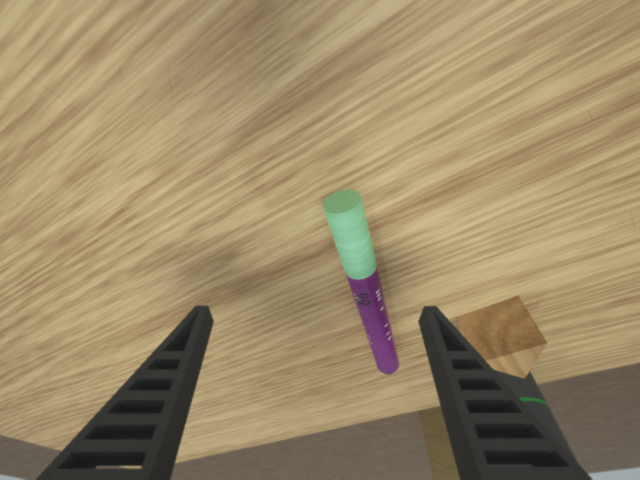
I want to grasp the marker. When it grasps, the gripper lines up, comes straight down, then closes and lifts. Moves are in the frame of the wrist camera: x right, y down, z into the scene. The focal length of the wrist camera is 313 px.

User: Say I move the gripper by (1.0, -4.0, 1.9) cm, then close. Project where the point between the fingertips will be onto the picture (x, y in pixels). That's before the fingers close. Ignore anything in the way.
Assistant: (341, 202)

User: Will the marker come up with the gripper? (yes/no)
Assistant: no

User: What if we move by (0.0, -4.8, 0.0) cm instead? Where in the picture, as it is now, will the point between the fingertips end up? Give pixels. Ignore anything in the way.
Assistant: (316, 171)

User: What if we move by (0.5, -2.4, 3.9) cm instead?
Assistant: (328, 242)
